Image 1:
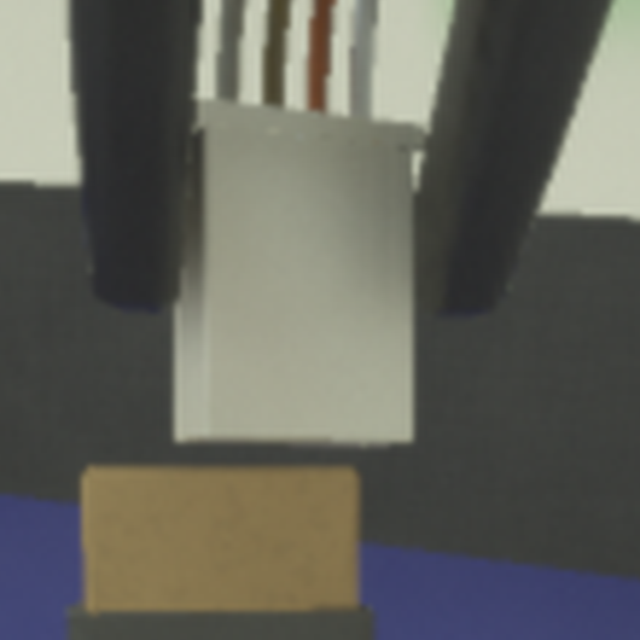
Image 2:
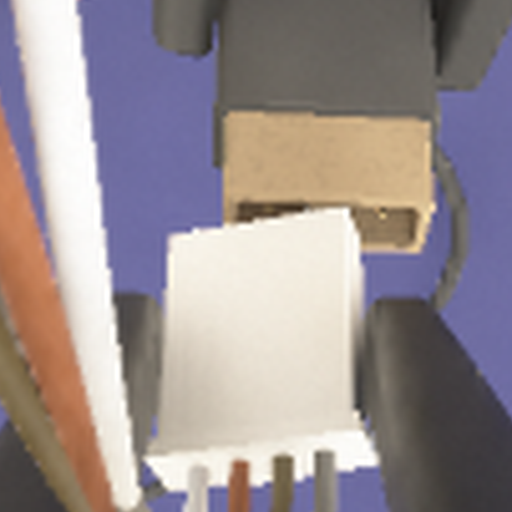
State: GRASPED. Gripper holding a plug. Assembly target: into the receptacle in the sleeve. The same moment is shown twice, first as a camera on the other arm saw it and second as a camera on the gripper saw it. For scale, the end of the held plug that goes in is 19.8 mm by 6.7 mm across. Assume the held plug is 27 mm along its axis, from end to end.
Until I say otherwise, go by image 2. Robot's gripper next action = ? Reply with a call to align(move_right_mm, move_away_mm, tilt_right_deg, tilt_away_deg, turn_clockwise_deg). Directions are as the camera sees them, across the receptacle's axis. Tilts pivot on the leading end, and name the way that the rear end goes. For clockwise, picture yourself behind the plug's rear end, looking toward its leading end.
align(6.7, 0.8, 0, 0, 20)
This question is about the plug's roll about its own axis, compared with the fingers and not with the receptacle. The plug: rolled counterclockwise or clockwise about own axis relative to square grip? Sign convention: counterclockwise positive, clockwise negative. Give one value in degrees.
17
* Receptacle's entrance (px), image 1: (216, 469)
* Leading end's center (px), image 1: (295, 442)
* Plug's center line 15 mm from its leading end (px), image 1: (294, 263)
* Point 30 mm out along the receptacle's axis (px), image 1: (214, 106)
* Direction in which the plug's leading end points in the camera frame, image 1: [0.00, 1.00, 0.10]
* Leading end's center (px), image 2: (264, 237)
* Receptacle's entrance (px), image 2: (326, 224)
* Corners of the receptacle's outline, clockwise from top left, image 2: (235, 200), (422, 209), (412, 247), (232, 239)
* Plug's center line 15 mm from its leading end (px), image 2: (263, 356)
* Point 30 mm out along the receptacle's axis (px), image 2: (331, 475)
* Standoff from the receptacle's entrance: 2 mm
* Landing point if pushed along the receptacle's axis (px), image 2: (265, 220)
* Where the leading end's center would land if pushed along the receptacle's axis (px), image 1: (295, 469)
